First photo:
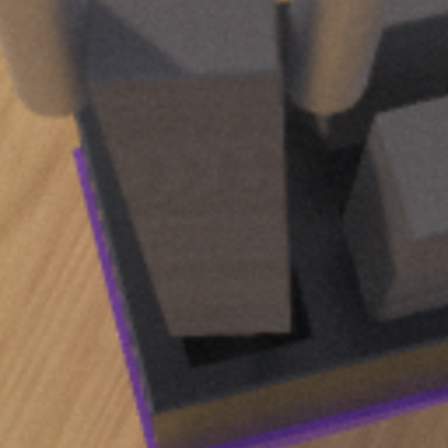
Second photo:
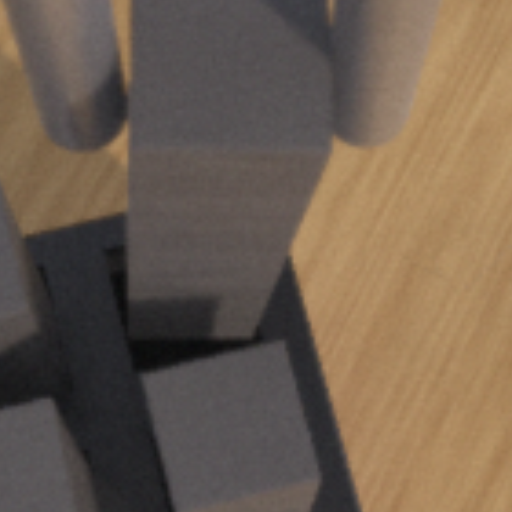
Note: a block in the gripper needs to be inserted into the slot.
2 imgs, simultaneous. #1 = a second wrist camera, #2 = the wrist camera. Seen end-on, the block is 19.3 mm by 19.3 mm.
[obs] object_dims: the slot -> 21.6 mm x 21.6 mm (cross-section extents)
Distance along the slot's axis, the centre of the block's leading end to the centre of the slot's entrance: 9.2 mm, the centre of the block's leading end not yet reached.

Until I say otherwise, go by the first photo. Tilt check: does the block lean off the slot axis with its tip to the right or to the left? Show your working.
Tip at [229, 277]
50 mm back along its center line: [207, 144]
If it were straight, that would be at [238, 166]
The difference has a component of 33.1 px to the left
At about 7.92 px/mm, that's 33.1 / 7.92 = 4.2 mm
Its tail end leans asin(4.2 / 50) = 5° that way, so its tip points to the right
So: right
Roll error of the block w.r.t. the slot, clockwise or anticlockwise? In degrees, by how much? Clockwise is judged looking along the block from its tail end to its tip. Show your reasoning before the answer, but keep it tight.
Across its tip, its midline runs from [170, 280] to [288, 275]
Matched to the slot, that would run from [171, 293] to [286, 262]
So it's rolled about 14° clockwise
So: 14° clockwise
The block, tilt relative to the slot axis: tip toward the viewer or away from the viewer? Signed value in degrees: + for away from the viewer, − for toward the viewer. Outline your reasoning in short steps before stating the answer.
If it were straight, the block would be seen about 16° from end-on
It's seen about 20° from end-on
Its tail end leans 20 - 16 = 4° away from the viewer, so its tip points toward the viewer
So: -4
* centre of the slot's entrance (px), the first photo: [235, 293]
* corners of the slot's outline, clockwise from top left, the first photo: [158, 249], [281, 219], [314, 338], [189, 369]
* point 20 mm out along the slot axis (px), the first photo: [239, 258]
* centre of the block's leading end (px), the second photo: [188, 278]
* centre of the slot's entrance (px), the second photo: [182, 295]
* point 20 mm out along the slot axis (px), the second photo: [177, 255]
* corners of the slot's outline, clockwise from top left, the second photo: [102, 249], [230, 218], [263, 341], [133, 373]
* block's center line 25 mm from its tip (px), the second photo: [197, 232]
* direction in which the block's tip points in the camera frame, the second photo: [-0.07, 0.14, 0.99]
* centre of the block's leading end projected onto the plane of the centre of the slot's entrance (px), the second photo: [190, 295]
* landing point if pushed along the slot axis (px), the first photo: [228, 293]
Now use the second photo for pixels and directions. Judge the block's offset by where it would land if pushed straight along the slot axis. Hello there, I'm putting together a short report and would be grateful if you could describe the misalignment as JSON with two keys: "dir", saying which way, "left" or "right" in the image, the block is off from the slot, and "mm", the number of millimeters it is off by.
{"dir": "right", "mm": 1.3}
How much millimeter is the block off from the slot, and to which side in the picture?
1.3 mm to the right
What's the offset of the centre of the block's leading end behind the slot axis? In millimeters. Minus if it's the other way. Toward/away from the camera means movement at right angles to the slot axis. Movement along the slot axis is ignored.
-0.2
